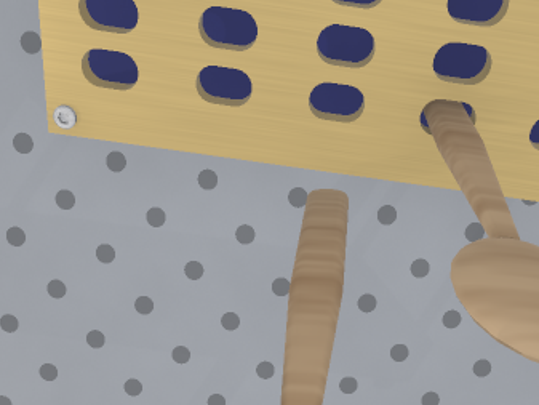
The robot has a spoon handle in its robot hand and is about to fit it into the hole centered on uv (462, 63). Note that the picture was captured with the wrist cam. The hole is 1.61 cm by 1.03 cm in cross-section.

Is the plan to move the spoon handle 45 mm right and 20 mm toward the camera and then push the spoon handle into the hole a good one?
No. Swing the spoon handle's tail end 3 degrees right, pivoting on its leading end. Roll it 7 degrees clockwise, as seen from its tail end. Then make that move, and guide it straight in.
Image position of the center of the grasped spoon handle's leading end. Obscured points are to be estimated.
[328, 195]
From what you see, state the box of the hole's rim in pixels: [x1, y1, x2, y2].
[432, 42, 491, 84]
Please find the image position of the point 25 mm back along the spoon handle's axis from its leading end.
[323, 230]
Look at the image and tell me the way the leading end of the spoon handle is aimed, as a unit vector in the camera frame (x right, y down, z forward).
[0.10, -0.58, 0.81]
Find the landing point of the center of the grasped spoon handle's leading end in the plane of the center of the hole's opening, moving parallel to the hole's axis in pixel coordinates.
[328, 180]
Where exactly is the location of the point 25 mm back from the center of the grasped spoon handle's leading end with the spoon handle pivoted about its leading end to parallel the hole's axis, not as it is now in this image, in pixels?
[328, 232]
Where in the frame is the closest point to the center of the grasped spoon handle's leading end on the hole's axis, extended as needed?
[469, 74]
